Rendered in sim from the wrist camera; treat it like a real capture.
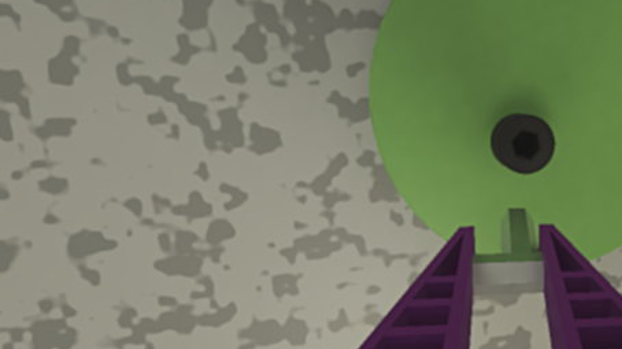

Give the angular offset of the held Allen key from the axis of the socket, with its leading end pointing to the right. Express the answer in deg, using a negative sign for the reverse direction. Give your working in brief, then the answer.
Leading end at [516, 220]
30 mm back along its center line: [521, 271]
If it were straight, that would be at [548, 250]
The difference has a component of 25.2 px to the left
At about 4.27 px/mm, that's 25.2 / 4.27 = 5.9 mm
Its back end leans asin(5.9 / 30) = 11° that way, so its leading end points to the right
So: 11
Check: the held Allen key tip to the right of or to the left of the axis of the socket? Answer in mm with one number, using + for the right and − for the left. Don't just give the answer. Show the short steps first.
Leading end at [516, 220], socket at [526, 144]
Gap along the axis ≈ 24.6 mm
Pushed straight in, it lands at [498, 203]
Its miss has a component of 28.7 px to the left
Scale that way ≈ 3.03 px/mm
Offset = 28.7 / 3.03 = 9.5 mm
So: -9.5
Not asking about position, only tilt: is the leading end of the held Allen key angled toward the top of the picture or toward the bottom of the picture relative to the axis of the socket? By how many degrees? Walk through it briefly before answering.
Leading end at [516, 220]
30 mm back along its center line: [521, 271]
If it were straight, that would be at [548, 250]
The difference has a component of 20.0 px toward the bottom of the picture
At about 4.23 px/mm, that's 20.0 / 4.23 = 4.7 mm
Its back end leans asin(4.7 / 30) = 9° that way, so its leading end points toward the top of the picture
So: up, 9°
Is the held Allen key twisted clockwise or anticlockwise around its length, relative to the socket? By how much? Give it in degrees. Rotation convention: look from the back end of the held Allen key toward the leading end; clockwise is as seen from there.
anticlockwise, 17°
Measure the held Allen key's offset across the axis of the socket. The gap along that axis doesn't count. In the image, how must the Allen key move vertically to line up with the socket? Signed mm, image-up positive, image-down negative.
+18.7 mm
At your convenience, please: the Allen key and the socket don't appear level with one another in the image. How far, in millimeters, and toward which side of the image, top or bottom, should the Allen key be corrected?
Toward the top, 18.7 mm
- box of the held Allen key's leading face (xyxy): [503, 208, 530, 231]
